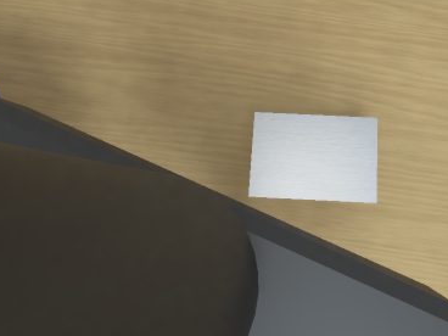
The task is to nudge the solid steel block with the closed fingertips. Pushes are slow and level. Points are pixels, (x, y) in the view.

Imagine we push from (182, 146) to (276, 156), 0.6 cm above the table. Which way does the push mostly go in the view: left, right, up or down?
right

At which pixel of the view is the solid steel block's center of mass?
(313, 158)

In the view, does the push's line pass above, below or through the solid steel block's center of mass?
Through it

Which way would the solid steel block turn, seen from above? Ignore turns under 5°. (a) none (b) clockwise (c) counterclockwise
a
